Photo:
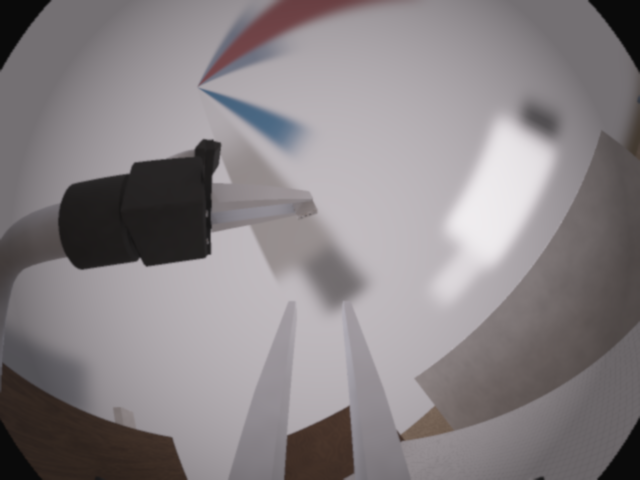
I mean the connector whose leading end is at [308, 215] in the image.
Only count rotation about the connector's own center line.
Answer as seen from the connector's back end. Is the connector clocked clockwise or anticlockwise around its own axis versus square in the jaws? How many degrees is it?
Clockwise, 26°

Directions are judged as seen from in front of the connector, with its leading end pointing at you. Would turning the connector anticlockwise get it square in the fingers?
No

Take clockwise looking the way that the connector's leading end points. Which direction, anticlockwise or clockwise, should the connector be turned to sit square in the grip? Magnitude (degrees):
Anticlockwise, 26°
